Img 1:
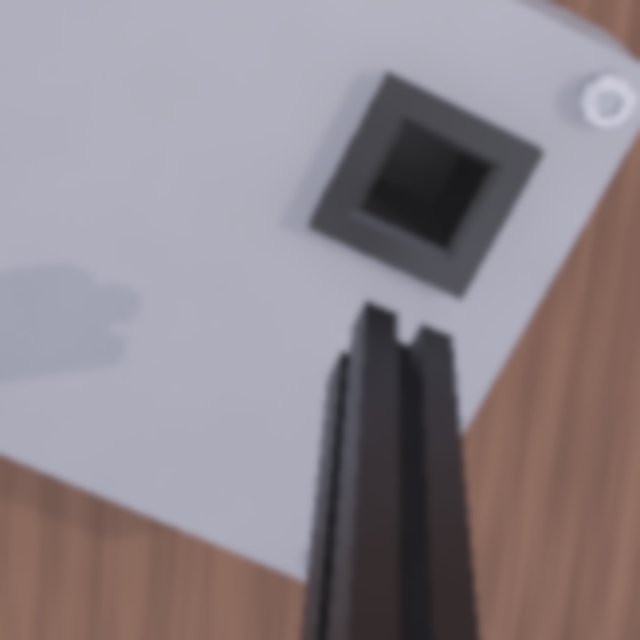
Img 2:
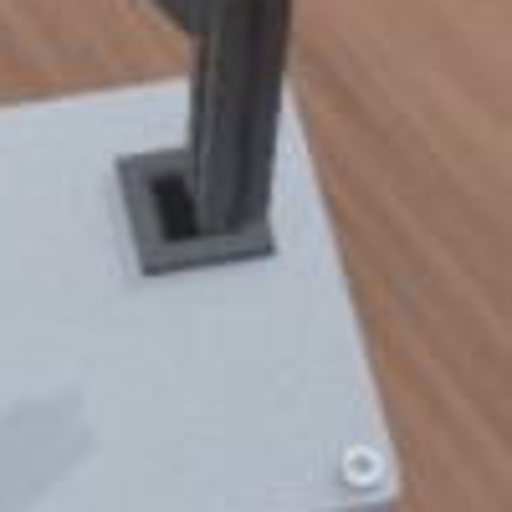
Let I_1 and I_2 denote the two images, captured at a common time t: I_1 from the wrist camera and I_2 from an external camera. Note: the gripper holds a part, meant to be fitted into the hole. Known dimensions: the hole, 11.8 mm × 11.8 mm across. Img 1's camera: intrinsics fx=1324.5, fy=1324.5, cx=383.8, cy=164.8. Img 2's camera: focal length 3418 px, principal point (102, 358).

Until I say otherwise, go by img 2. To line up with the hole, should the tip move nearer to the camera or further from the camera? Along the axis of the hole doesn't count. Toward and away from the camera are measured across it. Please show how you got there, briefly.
Img 2: tip at (226, 198), hole at (195, 201)
Img 1: tip at (389, 357), hole at (426, 191)
Let g be the gap along the axis, d the offset away from img 2's camera, and s the offset to the right in img 2
s ≈ 4.5 mm
In img 2 it looks 0.9 mm out along the axis: 0.54 g + 0.84 d - 0.01 s = 0.9
In img 1 it looks 16.0 mm out along the axis: 0.31 g - 0.5 d + 0.81 s = 16.0
Solving: g = 20.5 mm, d = -12.0 mm
Answer: Further
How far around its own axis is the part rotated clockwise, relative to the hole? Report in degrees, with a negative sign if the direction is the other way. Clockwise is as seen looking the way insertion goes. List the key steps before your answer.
Across its tip, its midline runs from (193, 205) to (258, 190)
Matched to the hole, that would run from (192, 204) to (259, 192)
So it's rolled about 3° anticlockwise
Answer: -3
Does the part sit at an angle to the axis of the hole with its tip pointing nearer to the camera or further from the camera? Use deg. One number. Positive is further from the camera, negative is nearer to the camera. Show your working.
If it were straight, the part would be seen about 33° from end-on
It's seen about 29° from end-on
Its back end leans 33 - 29 = 4° nearer to the camera, so its tip points further from the camera
Answer: 4
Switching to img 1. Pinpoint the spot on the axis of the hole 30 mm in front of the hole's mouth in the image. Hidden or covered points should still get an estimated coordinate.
(449, 284)
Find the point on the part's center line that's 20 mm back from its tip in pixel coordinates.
(388, 458)
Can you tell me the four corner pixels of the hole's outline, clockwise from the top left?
(404, 126), (493, 169), (446, 254), (358, 212)
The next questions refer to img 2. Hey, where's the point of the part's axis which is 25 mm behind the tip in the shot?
(233, 112)
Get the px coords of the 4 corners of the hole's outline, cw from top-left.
(150, 176), (224, 164), (241, 227), (166, 239)
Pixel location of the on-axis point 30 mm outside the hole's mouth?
(205, 91)
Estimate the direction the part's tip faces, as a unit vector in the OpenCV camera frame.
[-0.01, 0.44, 0.90]
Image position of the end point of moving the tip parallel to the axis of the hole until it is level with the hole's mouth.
(218, 271)
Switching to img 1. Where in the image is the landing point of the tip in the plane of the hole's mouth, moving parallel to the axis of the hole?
(381, 285)
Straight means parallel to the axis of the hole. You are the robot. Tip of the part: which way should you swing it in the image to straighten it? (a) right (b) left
b
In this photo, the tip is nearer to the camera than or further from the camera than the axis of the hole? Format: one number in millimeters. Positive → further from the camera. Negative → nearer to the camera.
10.7
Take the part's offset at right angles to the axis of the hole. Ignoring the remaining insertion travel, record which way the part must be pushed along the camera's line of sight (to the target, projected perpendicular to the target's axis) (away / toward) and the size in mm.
Toward, 10.7 mm
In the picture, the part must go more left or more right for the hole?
More right
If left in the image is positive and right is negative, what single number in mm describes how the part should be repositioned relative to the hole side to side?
-7.1 mm
